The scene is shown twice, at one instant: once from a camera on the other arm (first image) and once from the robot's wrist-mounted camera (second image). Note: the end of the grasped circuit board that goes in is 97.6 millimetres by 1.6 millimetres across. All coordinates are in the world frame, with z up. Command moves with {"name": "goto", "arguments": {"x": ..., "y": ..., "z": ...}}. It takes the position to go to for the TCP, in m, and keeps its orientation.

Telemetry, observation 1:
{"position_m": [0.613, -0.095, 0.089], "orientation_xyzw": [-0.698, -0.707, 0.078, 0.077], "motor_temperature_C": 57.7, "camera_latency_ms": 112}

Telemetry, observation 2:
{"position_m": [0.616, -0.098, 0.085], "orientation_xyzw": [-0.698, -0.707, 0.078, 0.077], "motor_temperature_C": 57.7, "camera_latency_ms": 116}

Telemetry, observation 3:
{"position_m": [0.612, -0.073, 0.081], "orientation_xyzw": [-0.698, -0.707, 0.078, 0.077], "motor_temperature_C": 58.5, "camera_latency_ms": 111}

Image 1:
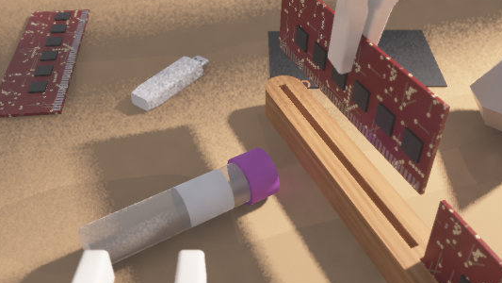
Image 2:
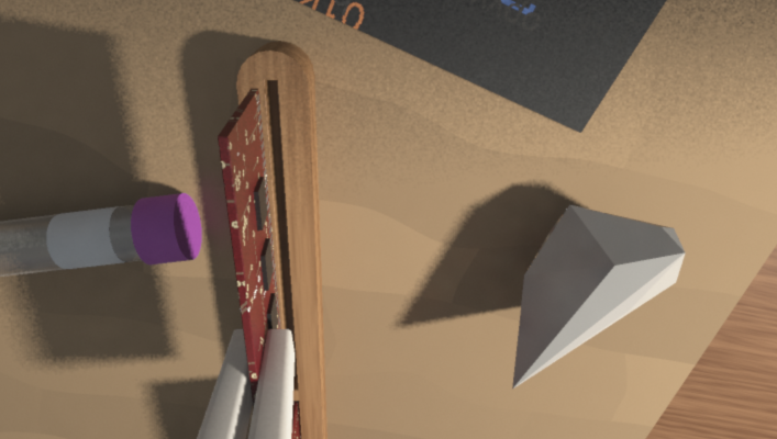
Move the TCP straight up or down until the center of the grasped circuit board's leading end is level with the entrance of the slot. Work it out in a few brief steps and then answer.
Now at [0.612, -0.073, 0.081]
Move by [0.000, 0.000, -0.019]
x: 0.612 + 0.000 = 0.612
y: -0.073 + 0.000 = -0.073
z: 0.081 - 0.019 = 0.062
So: {"name": "goto", "arguments": {"x": 0.612, "y": -0.073, "z": 0.062}}
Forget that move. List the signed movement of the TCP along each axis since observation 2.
[-0.004, 0.025, -0.004]
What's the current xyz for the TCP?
[0.612, -0.073, 0.081]
